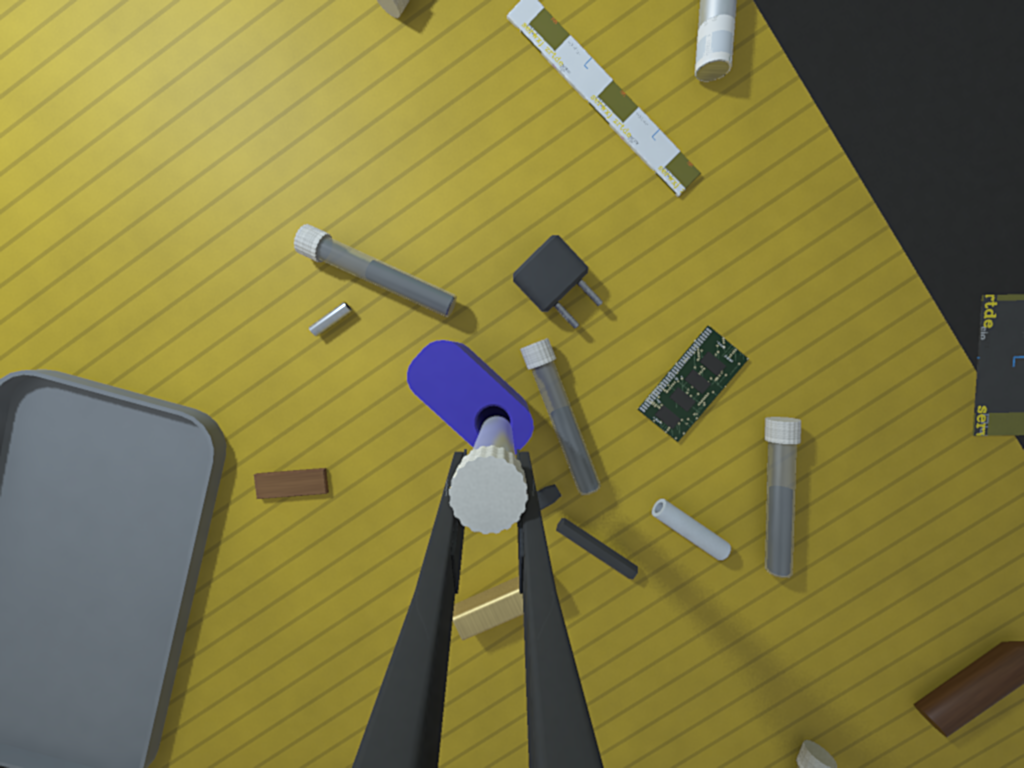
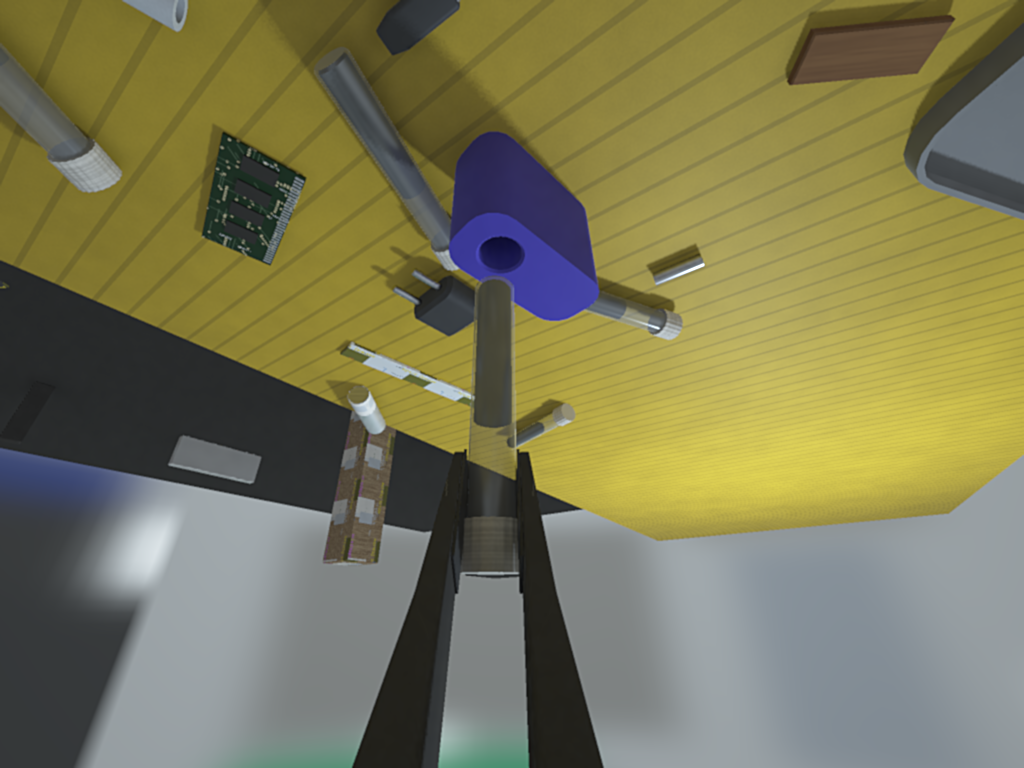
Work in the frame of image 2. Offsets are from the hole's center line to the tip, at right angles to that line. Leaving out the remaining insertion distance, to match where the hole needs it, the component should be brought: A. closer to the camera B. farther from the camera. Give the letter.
B
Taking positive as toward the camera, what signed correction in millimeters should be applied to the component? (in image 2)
-1 mm
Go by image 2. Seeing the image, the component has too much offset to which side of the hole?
The left
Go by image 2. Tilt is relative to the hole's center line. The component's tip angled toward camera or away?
toward
